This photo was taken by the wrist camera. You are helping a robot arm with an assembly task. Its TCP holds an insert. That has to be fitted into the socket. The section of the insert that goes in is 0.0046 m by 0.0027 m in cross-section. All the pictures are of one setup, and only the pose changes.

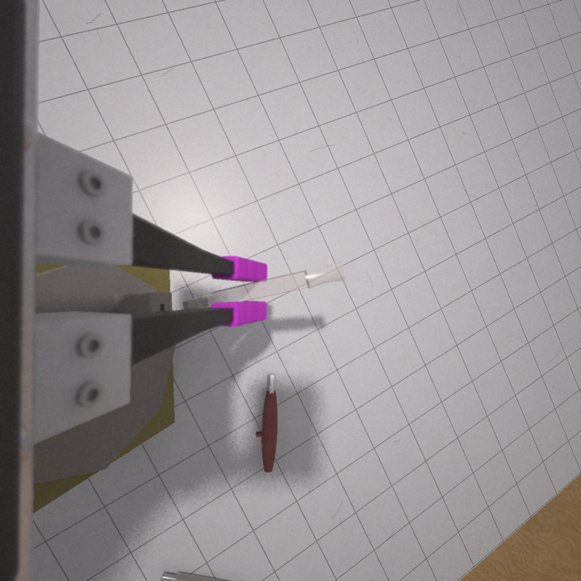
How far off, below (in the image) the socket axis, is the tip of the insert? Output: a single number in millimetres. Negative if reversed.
-1.0

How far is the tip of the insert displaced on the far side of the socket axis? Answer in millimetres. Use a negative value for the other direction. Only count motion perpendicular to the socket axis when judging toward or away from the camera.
2.1

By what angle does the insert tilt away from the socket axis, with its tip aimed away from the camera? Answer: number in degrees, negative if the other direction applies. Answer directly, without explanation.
-4

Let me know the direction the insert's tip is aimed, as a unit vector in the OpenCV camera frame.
[-0.95, 0.20, 0.22]

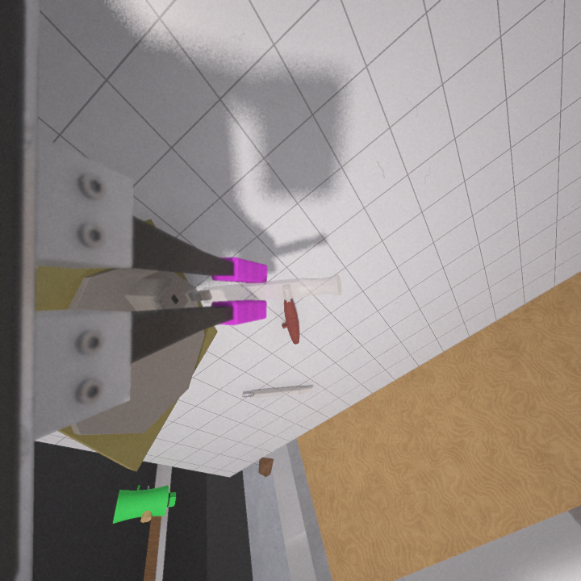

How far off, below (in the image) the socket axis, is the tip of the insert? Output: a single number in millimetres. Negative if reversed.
-1.8

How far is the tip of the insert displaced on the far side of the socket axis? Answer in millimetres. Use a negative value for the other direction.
1.8

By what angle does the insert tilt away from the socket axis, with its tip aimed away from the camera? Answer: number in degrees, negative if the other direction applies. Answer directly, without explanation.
5

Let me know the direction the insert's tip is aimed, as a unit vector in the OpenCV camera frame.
[-0.91, 0.06, 0.41]

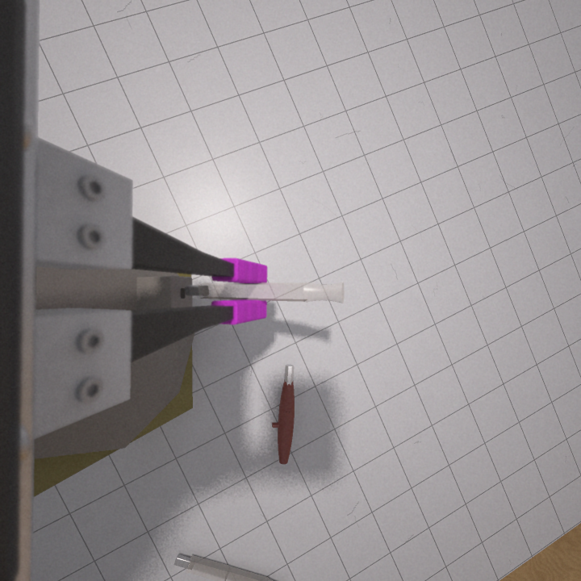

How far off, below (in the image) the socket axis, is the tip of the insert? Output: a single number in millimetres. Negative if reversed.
-1.2

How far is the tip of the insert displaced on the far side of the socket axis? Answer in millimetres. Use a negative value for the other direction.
2.5

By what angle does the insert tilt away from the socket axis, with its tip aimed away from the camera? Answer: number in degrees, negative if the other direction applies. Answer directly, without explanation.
-3

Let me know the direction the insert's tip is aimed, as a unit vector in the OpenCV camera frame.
[-0.95, -0.02, 0.32]

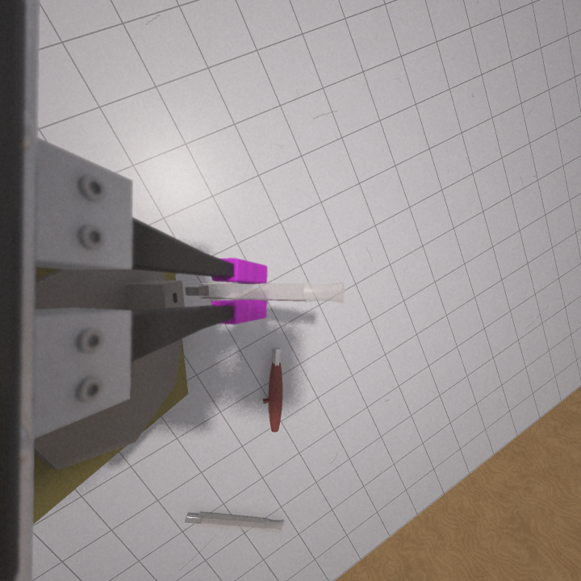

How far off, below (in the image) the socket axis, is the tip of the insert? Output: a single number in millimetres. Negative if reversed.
-3.5

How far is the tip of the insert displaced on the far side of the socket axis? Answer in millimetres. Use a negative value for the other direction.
1.2

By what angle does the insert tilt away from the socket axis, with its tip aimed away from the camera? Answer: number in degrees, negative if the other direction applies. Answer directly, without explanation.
4

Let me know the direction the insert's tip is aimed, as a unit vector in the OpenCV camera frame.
[-0.95, -0.02, 0.32]

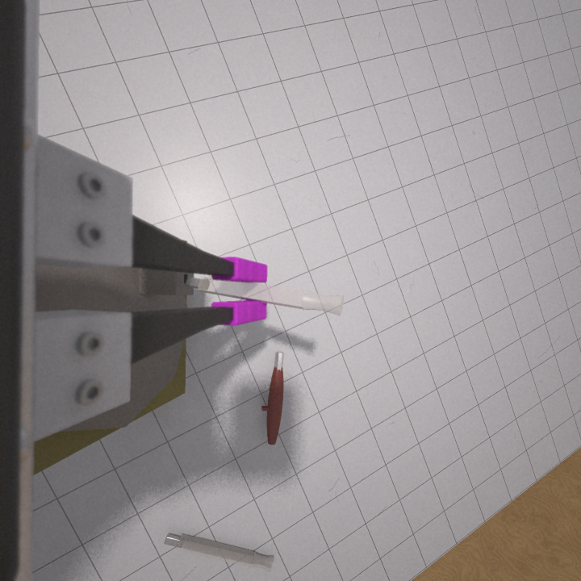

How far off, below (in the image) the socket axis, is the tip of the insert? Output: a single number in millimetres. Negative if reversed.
1.3

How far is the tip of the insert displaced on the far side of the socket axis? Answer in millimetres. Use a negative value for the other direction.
-2.5

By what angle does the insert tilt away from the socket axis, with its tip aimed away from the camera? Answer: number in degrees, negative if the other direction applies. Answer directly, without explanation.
4

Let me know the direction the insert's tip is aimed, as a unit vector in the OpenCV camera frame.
[-0.94, -0.14, 0.32]

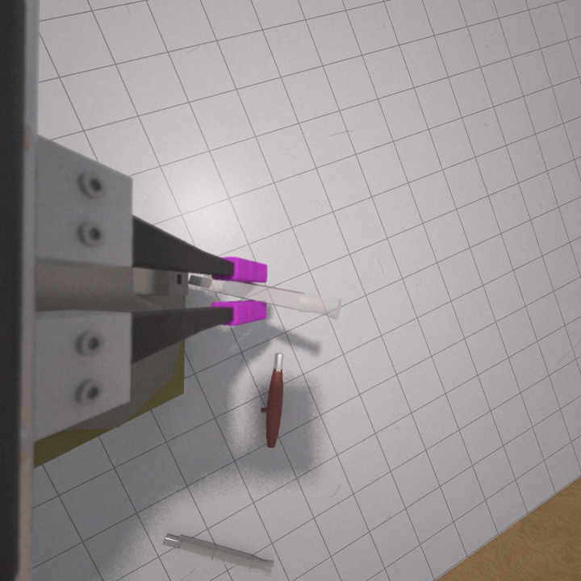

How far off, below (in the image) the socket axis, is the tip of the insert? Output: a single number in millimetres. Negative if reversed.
0.2

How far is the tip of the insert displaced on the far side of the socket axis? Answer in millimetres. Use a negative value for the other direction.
2.2

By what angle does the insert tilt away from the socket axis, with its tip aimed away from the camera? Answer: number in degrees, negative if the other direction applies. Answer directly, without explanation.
5

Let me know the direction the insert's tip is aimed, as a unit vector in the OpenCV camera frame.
[-0.90, -0.17, 0.39]

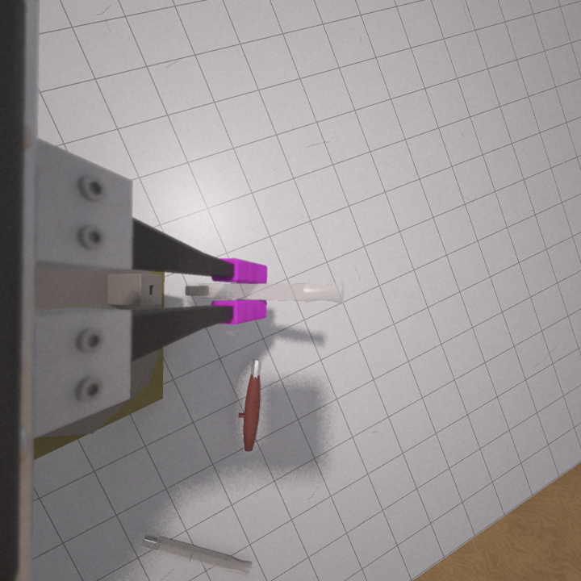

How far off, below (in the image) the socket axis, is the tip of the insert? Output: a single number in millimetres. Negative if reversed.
0.0

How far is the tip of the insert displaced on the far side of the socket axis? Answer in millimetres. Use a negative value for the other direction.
0.0

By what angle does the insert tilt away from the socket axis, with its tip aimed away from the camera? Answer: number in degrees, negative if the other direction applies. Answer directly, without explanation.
0

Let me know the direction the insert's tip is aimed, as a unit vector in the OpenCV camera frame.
[-0.95, -0.02, 0.32]

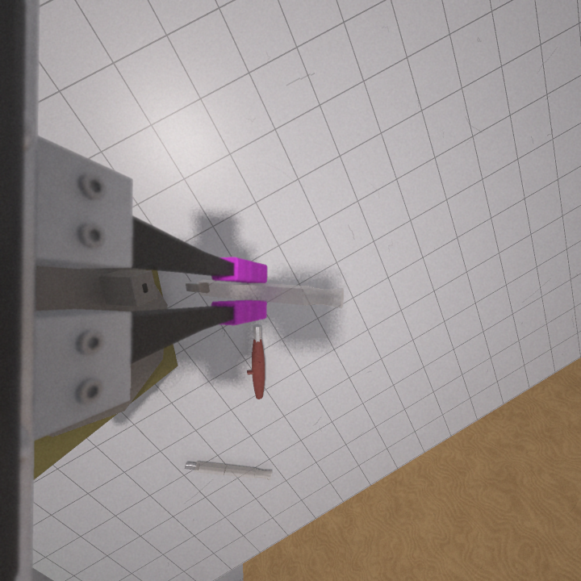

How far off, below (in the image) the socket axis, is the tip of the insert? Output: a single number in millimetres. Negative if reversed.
-1.5

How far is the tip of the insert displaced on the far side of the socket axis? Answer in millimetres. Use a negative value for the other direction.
-0.5

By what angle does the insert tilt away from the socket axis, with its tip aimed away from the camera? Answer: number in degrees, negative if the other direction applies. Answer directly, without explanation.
0

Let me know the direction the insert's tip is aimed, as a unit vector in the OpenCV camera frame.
[-0.94, -0.07, 0.33]
